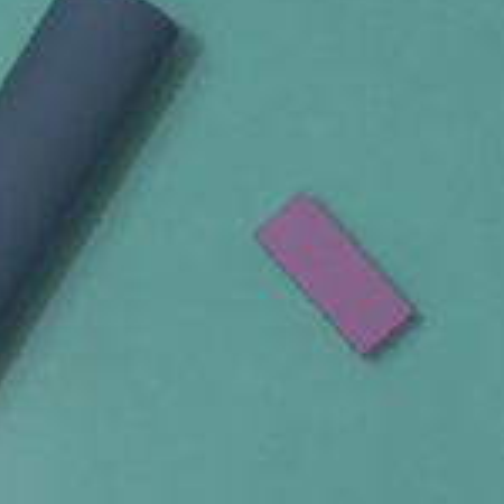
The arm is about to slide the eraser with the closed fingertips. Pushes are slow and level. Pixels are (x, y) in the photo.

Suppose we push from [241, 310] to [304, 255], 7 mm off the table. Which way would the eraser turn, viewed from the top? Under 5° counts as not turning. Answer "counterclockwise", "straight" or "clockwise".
clockwise
